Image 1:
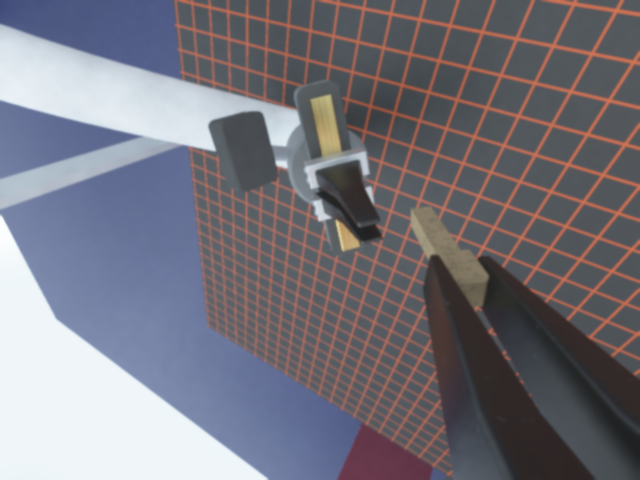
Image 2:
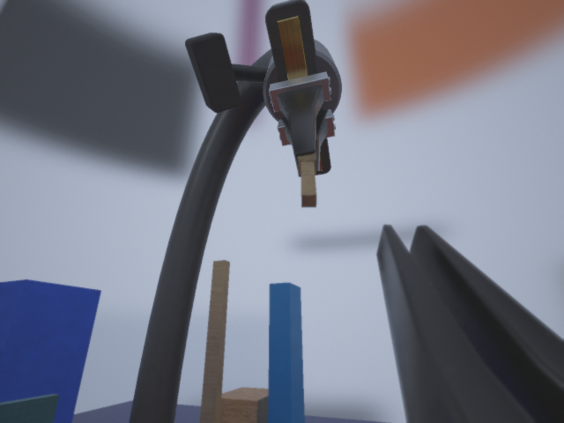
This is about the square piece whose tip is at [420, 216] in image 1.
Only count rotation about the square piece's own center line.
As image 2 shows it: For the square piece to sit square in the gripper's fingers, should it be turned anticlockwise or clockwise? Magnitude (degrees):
anticlockwise, 9°
